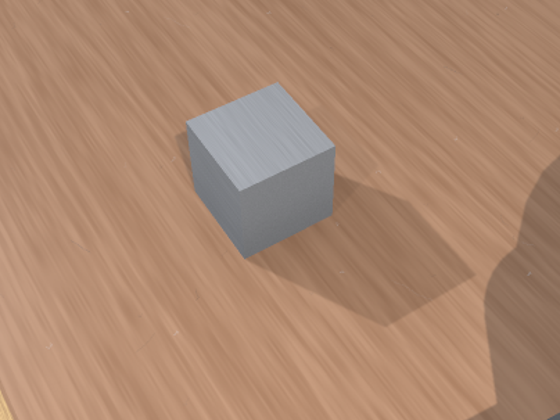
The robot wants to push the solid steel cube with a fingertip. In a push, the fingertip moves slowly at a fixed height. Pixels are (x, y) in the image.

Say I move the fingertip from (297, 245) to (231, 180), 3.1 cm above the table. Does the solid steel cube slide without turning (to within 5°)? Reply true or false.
false
